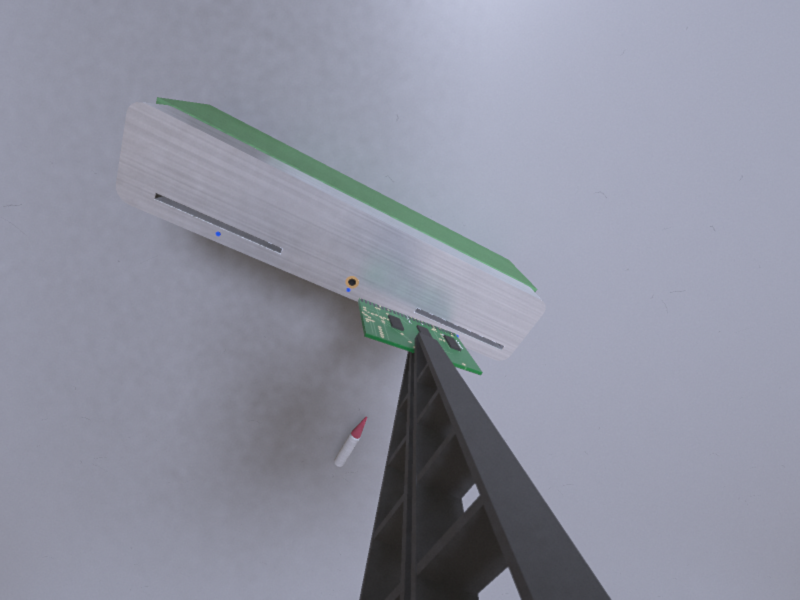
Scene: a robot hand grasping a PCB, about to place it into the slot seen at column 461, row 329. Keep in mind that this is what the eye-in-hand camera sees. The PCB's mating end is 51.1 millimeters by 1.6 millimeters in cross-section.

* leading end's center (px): (408, 317)
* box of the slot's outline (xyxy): [414, 308, 504, 350]
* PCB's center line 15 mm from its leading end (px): (416, 332)
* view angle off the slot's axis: 34 degrees
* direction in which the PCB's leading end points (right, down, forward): [-0.18, -0.38, 0.91]
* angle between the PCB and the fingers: 12 degrees
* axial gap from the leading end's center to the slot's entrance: 6.9 mm
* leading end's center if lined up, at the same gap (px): (464, 337)
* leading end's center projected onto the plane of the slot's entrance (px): (407, 310)
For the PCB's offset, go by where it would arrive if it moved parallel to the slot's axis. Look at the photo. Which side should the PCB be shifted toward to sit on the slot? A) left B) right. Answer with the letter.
B
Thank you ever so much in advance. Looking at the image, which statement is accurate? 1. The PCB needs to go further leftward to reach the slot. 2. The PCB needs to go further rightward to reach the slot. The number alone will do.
2
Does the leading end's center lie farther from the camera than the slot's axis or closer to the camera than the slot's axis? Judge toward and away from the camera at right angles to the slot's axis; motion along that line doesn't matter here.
closer
